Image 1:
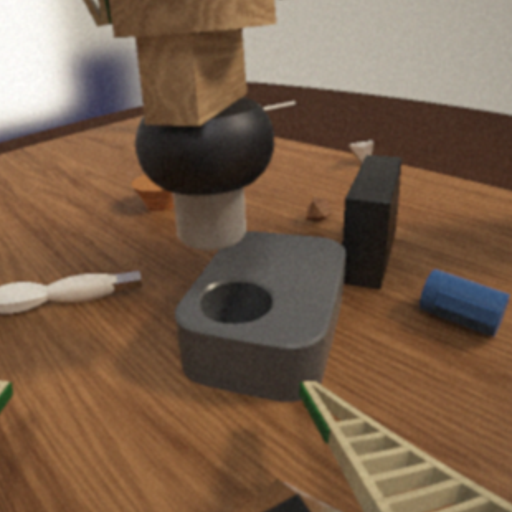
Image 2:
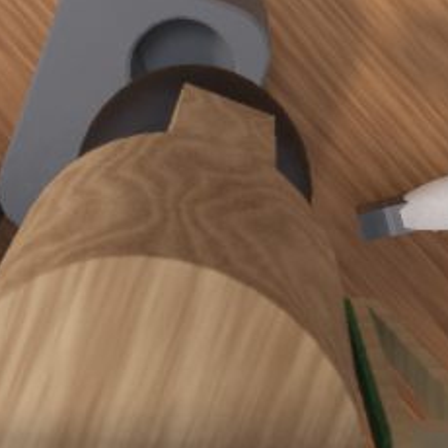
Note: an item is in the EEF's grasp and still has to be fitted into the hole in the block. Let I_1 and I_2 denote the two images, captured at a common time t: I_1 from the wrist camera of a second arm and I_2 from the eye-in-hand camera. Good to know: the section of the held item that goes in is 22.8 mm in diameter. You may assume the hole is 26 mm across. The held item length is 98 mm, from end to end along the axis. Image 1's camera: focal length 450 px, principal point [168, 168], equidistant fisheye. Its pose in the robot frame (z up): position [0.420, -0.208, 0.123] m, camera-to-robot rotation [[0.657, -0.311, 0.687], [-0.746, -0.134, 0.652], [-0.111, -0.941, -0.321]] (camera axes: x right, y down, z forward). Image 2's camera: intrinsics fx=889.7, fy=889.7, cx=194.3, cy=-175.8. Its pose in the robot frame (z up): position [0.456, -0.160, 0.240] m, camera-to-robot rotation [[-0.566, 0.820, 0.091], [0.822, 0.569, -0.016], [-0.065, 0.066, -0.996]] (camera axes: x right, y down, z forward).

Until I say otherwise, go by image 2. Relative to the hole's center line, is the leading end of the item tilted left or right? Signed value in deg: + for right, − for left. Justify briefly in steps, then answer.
Leading end at [204, 117]
50 mm back along its center line: [183, 237]
If it were straight, that would be at [187, 242]
The difference has a component of 4.4 px left
At about 6.35 px/mm, that's 4.4 / 6.35 = 0.7 mm
Its tail end leans asin(0.7 / 50) = 1° that way, so its leading end points right
Final answer: +1
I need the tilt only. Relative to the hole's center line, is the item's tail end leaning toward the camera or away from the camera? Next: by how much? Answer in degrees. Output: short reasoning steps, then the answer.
If it were straight, the item would be seen about 22° from end-on
It's seen about 22° from end-on
Its tail end leans 22 - 22 = 0°
Final answer: 0°
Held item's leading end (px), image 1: [211, 233]
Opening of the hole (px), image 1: [236, 299]
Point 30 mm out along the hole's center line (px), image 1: [232, 225]
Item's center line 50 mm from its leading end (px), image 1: [199, 81]
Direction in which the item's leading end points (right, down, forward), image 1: [0.10, 0.94, 0.33]
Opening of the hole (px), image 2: [182, 71]
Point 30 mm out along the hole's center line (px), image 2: [170, 120]
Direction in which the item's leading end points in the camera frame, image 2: [0.08, -0.05, 1.00]
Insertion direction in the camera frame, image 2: [0.07, -0.07, 1.00]
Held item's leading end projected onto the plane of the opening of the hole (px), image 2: [210, 73]
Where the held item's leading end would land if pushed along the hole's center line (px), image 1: [216, 299]
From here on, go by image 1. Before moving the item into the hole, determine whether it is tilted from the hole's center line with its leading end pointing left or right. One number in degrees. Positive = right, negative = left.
-1
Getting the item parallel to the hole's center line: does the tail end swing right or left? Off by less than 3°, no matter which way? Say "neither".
neither
